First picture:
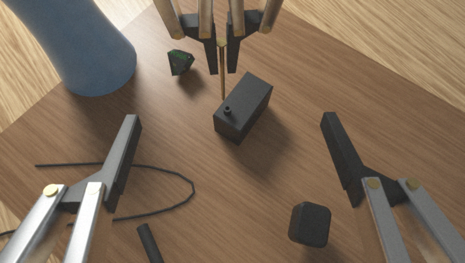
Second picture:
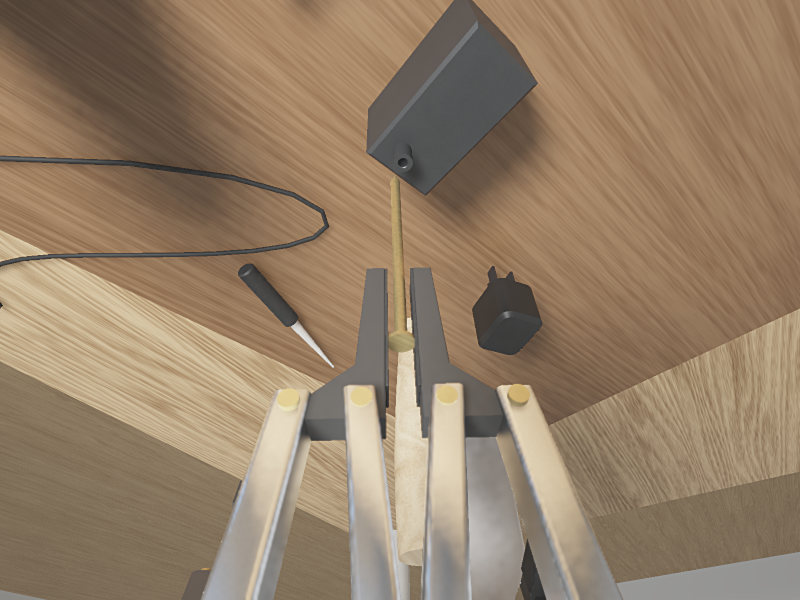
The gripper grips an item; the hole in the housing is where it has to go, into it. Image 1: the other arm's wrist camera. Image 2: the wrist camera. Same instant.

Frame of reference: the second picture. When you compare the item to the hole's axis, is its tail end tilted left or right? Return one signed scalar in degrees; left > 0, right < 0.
0.0

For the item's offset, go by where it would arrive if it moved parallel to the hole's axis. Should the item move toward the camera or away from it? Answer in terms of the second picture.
away
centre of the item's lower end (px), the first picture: (223, 100)
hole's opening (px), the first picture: (227, 108)
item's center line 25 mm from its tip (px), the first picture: (222, 86)
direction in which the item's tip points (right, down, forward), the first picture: [-0.02, 0.36, 0.93]
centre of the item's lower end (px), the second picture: (394, 175)
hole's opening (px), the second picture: (403, 163)
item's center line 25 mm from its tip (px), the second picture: (396, 215)
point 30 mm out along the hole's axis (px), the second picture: (405, 207)
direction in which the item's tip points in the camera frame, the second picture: [-0.03, -0.71, 0.71]
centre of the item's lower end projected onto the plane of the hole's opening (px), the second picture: (394, 158)
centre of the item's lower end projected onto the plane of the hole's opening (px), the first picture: (223, 106)
